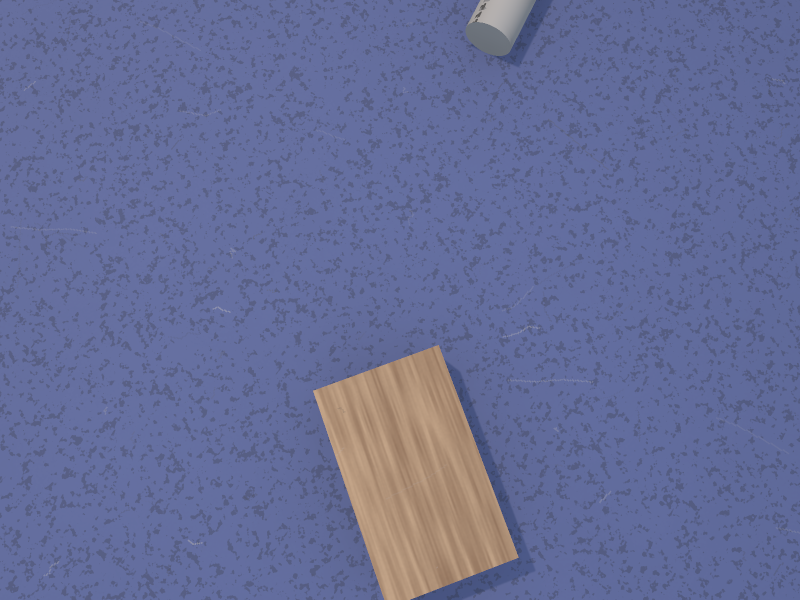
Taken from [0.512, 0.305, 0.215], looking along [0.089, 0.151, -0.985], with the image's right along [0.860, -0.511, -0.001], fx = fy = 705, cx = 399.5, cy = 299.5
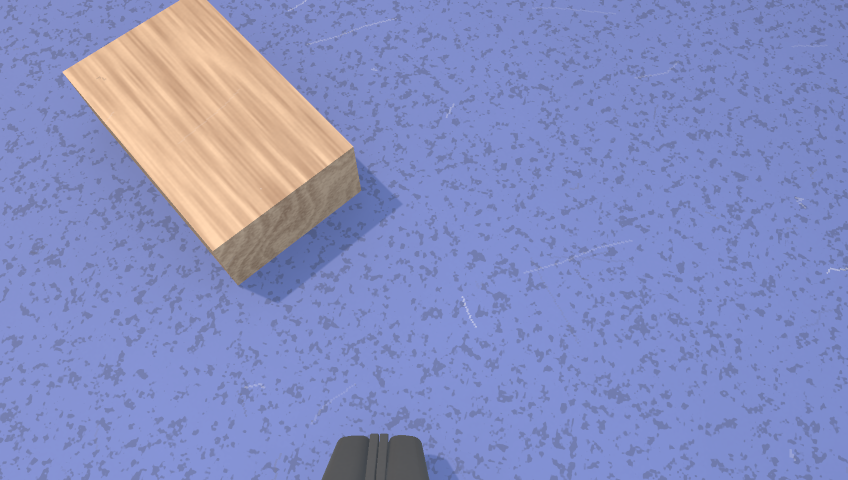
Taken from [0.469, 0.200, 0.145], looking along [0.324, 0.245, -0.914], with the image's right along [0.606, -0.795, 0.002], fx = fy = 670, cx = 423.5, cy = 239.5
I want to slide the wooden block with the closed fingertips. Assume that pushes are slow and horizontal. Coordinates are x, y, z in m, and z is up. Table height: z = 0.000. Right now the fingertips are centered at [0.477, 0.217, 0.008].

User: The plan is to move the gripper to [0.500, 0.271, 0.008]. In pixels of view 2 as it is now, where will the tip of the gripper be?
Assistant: [258, 214]

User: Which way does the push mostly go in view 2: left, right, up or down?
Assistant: up

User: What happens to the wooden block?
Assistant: It slides along with almost no turn.
